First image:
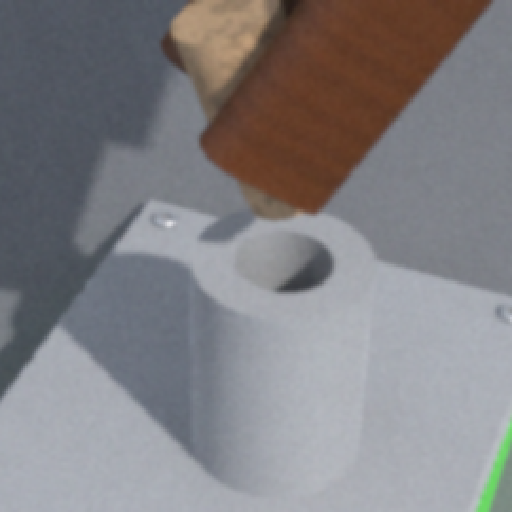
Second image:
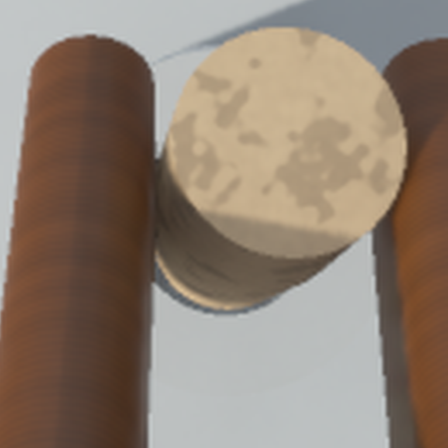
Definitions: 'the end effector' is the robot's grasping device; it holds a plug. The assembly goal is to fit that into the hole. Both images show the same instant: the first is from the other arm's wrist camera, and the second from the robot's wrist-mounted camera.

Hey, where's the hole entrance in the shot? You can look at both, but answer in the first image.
[284, 261]
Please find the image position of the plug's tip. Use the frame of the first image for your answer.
[287, 197]
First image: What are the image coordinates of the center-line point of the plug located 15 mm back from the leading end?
[251, 91]
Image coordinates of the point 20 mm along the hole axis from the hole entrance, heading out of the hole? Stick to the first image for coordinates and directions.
[291, 127]
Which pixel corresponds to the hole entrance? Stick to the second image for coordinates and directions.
[225, 221]
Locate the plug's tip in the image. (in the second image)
[226, 235]
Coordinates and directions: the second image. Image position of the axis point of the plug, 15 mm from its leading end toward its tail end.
[261, 182]
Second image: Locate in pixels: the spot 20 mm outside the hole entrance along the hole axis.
[227, 251]
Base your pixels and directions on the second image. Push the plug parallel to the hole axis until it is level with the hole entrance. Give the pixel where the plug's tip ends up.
[225, 221]
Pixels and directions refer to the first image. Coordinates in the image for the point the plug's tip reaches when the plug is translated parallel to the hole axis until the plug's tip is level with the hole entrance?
[284, 261]
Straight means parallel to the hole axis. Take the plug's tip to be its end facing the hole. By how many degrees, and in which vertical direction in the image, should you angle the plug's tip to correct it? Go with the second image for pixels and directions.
17° up
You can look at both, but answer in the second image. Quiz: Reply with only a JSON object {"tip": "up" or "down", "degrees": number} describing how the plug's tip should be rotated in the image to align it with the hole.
{"tip": "up", "degrees": 17}
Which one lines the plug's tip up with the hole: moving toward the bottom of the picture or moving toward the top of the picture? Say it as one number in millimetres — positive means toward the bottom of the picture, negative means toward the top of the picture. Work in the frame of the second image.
0.0
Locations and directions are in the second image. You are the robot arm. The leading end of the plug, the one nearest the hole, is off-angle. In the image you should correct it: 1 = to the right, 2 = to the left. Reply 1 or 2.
1
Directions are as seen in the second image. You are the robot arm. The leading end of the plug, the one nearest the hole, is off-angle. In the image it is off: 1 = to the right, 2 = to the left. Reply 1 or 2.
2
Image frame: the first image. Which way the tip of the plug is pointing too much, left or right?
It points too much to the right.
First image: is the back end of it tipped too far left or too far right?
left
